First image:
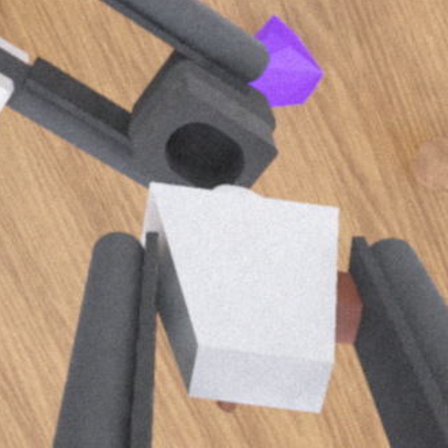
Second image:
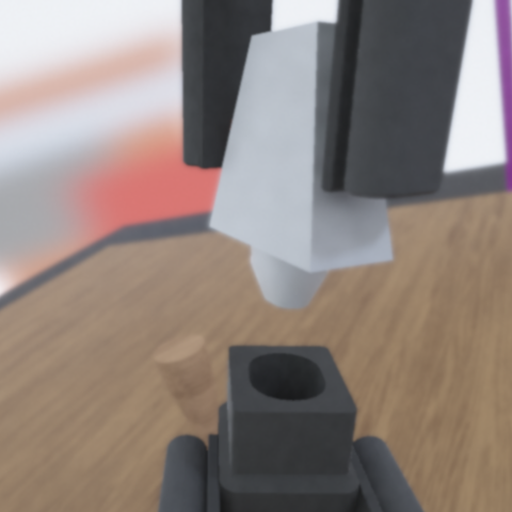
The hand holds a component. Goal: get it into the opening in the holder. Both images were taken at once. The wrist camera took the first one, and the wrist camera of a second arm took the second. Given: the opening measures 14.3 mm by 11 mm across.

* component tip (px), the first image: [231, 201]
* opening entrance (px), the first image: [205, 156]
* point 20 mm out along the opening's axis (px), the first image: [211, 222]
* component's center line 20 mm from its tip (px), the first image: [244, 284]
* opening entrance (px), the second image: [285, 374]
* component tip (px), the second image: [286, 300]
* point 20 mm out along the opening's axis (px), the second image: [295, 242]
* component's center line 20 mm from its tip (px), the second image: [295, 160]
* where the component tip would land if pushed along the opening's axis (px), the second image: [282, 360]
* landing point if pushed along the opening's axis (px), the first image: [226, 170]

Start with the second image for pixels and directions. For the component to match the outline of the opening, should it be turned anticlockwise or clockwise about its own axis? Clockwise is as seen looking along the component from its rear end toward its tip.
clockwise

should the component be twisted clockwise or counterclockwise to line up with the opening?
clockwise

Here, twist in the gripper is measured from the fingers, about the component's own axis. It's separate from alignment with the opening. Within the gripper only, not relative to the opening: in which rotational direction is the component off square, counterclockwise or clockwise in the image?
Clockwise

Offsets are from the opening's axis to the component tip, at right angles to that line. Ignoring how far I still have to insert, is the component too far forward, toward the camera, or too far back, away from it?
It's too far back.

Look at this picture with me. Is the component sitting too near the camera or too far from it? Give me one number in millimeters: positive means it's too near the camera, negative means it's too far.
-4.5 mm

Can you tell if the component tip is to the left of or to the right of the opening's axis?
left

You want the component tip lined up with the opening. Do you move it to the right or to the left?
right

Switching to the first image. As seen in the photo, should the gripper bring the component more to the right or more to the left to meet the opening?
It should bring it more to the left.

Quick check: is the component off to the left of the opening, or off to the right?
It's off to the right.
